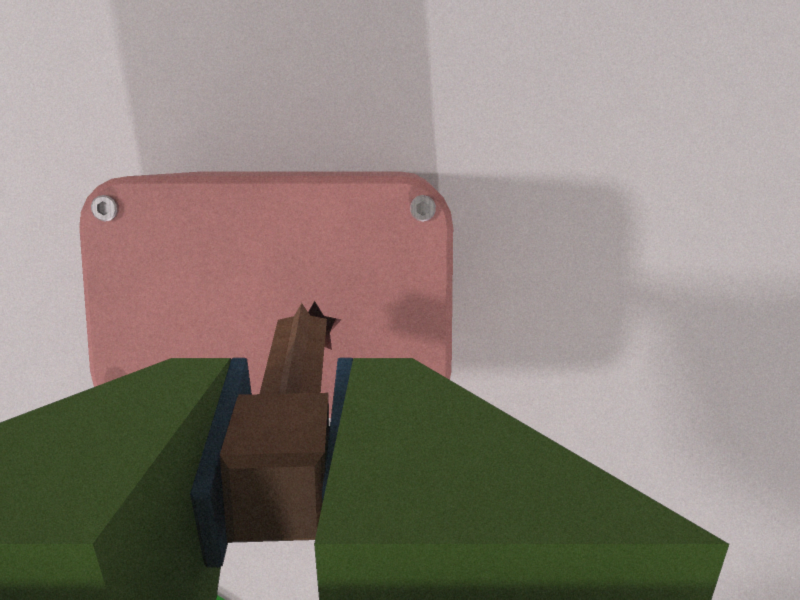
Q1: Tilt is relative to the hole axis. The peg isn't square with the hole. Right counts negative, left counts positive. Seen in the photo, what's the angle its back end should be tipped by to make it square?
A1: 3°
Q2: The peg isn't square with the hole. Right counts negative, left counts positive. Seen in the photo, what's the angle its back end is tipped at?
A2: -3°
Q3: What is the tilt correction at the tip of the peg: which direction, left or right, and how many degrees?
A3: Right, 3°
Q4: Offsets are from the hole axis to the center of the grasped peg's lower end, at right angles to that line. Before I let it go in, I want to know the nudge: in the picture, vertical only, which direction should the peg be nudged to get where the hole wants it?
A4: Down
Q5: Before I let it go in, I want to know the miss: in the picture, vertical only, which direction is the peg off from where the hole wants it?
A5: Up
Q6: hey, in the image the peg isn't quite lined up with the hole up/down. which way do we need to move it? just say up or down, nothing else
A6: down
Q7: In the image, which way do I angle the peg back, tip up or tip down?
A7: Tip down
